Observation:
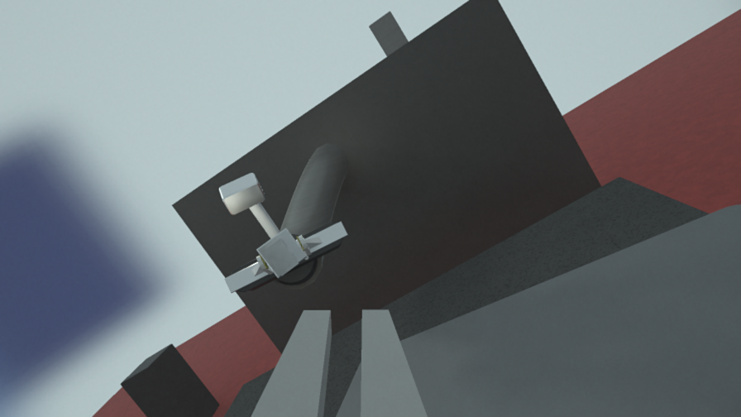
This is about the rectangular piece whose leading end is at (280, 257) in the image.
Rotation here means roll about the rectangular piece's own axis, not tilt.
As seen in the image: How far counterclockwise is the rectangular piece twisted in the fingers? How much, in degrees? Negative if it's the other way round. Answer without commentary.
10.5
